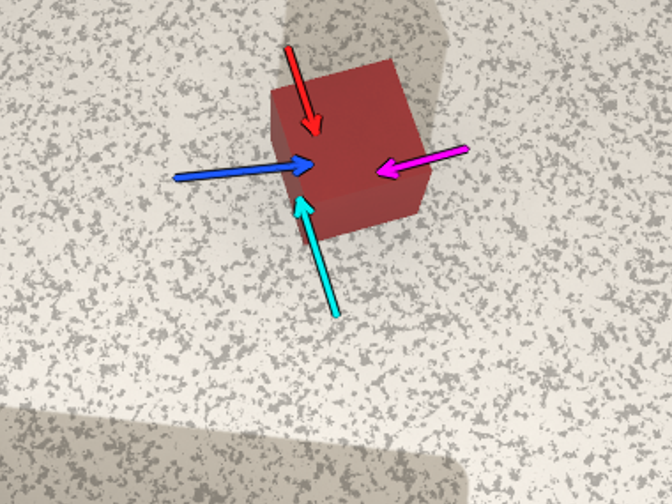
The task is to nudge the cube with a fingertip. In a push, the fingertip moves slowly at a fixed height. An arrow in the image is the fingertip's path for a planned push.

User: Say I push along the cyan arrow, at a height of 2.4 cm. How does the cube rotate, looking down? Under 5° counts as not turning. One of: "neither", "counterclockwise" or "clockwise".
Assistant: clockwise
